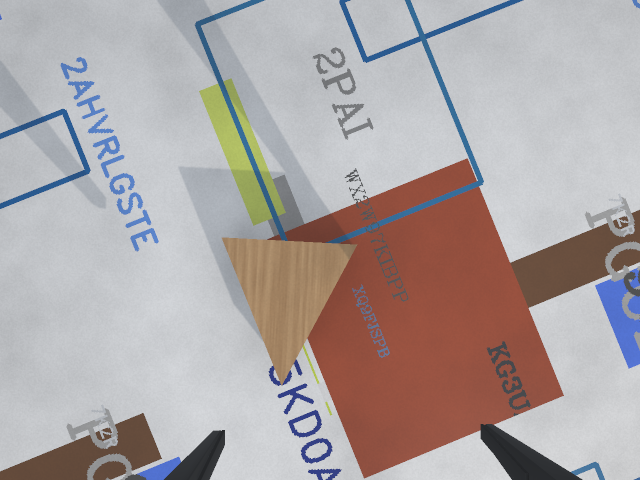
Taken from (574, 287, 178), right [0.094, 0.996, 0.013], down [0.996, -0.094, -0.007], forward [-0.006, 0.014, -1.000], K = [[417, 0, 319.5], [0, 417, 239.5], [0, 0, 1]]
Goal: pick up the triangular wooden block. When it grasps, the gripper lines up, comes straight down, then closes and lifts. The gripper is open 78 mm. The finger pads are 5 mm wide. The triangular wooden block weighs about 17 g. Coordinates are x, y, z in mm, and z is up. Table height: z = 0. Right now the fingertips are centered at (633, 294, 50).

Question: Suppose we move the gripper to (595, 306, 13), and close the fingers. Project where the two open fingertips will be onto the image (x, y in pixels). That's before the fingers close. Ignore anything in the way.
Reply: (267, 293) and (464, 290)

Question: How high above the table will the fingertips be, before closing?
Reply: 13 mm

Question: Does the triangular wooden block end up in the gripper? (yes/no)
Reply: no

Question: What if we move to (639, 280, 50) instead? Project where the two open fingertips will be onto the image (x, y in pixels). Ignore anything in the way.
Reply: (181, 460) and (437, 454)

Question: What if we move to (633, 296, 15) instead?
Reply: (250, 394) and (450, 390)
